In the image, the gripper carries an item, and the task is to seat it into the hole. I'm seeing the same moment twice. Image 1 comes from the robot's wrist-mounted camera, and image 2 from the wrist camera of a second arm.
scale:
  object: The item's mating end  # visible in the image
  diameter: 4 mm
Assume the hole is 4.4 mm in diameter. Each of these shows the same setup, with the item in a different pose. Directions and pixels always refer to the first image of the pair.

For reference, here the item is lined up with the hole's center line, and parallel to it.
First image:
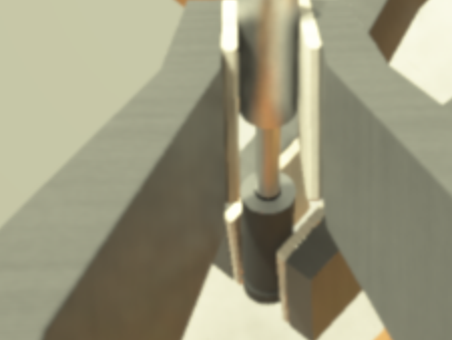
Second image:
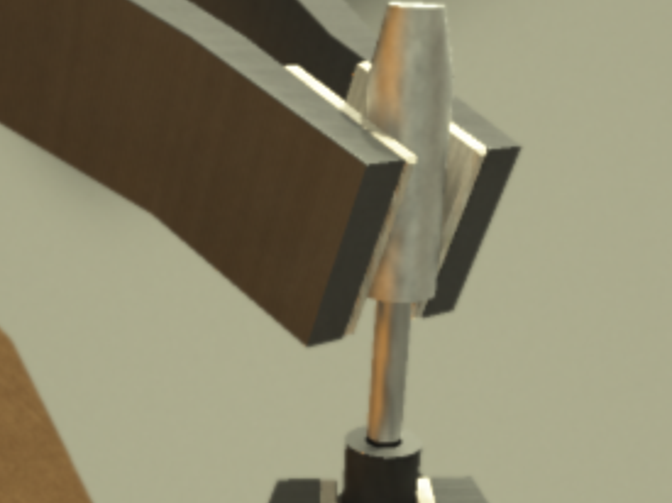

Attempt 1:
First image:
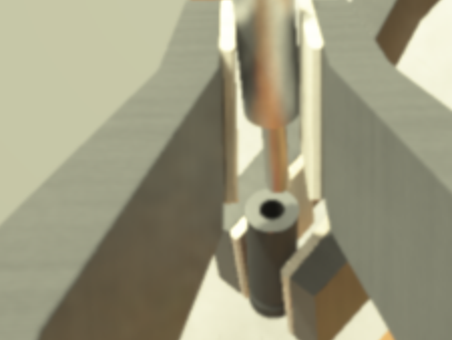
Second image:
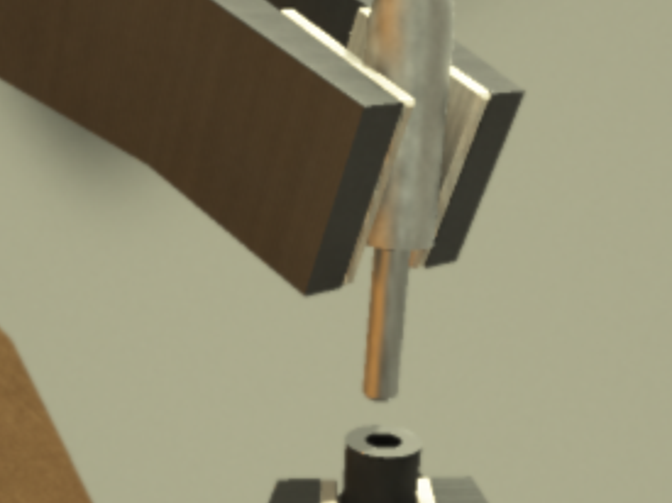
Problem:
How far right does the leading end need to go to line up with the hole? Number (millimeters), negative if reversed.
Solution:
-1
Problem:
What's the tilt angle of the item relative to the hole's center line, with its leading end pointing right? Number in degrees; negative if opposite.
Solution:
2.6
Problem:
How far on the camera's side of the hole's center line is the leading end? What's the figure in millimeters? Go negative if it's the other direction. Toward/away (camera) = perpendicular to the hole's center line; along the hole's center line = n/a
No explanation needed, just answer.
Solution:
0
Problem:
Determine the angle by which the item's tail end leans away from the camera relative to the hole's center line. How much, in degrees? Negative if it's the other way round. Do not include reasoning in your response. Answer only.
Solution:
-1.6
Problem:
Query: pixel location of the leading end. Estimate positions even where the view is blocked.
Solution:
[278, 186]
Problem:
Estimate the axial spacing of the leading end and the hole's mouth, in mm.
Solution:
6

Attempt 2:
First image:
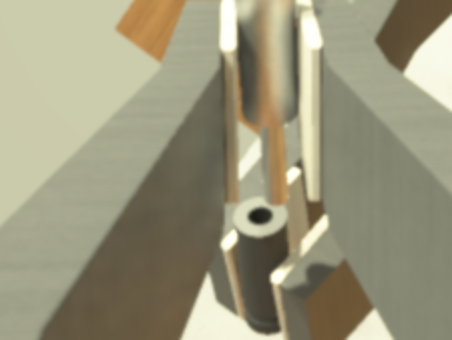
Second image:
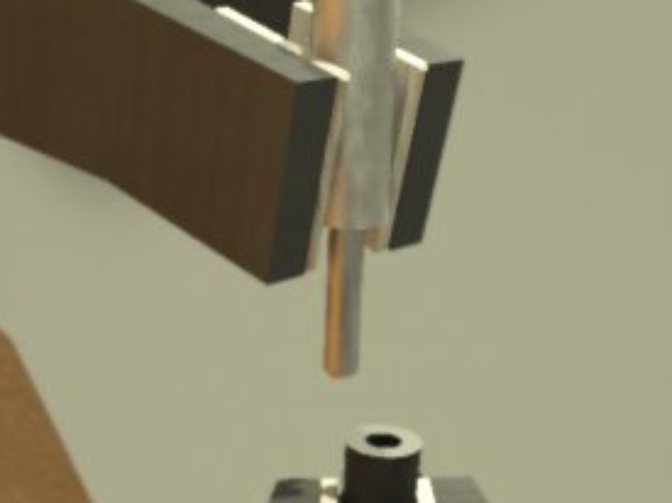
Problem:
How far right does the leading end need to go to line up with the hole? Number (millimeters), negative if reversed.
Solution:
-3
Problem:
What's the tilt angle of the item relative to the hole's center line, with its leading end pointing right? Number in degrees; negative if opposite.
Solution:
-0.9
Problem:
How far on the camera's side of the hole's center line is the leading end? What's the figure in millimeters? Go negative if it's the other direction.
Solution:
5
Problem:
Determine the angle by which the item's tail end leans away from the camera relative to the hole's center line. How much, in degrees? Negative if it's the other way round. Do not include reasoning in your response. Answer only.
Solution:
-0.4
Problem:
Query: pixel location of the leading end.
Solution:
[276, 200]
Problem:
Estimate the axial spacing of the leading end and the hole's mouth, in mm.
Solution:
7

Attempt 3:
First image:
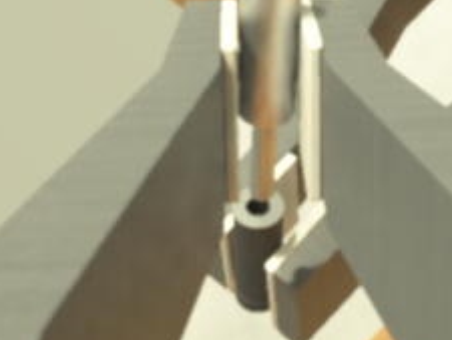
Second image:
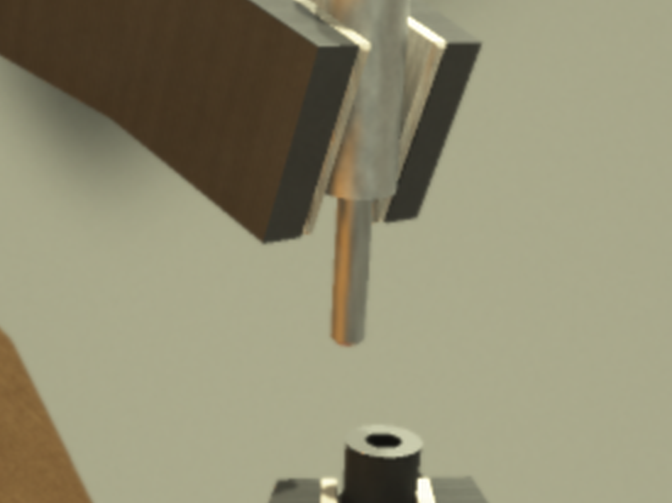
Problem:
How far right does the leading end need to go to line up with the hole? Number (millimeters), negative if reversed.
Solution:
-1
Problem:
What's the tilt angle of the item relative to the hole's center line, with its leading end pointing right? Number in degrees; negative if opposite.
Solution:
-2.1
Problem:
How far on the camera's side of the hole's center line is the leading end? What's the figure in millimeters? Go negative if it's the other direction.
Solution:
6
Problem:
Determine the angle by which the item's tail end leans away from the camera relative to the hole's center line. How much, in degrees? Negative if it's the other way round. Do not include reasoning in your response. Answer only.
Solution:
1.9
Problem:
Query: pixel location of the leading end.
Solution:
[261, 193]
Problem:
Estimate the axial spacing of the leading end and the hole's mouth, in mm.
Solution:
10
